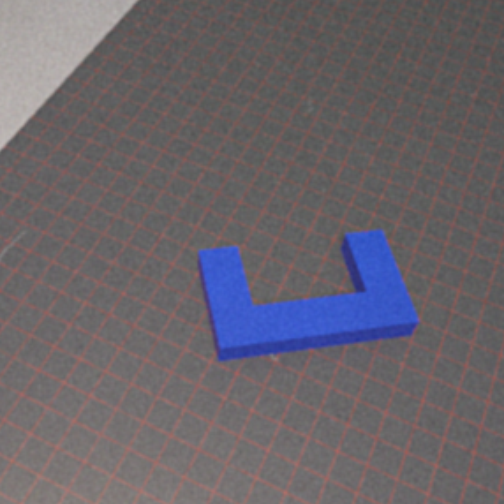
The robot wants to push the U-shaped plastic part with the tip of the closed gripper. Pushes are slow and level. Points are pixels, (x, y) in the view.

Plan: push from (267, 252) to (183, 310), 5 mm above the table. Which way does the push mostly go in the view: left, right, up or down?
left

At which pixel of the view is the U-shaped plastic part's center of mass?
(307, 302)

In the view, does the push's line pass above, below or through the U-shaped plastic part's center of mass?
Above it

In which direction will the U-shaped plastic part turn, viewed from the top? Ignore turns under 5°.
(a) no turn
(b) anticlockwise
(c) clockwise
b
